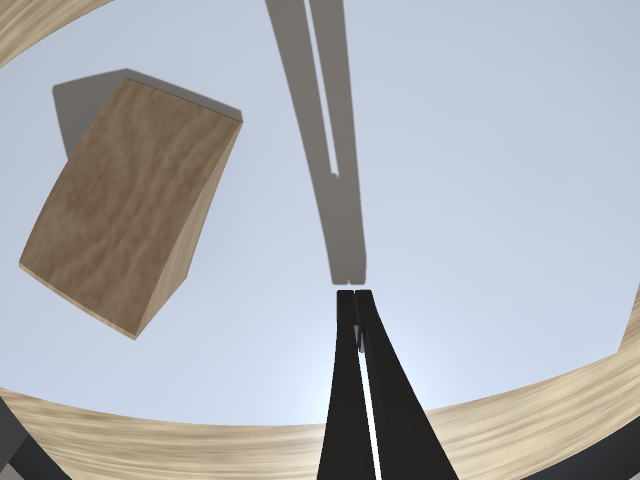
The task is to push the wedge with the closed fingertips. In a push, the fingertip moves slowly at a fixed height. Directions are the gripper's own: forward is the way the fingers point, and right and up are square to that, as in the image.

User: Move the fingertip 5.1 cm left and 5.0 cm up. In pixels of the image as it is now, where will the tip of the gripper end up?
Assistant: (198, 166)

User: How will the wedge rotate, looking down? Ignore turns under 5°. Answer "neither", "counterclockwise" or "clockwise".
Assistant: counterclockwise

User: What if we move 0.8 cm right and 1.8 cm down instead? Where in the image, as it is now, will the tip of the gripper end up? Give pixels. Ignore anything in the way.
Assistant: (372, 341)
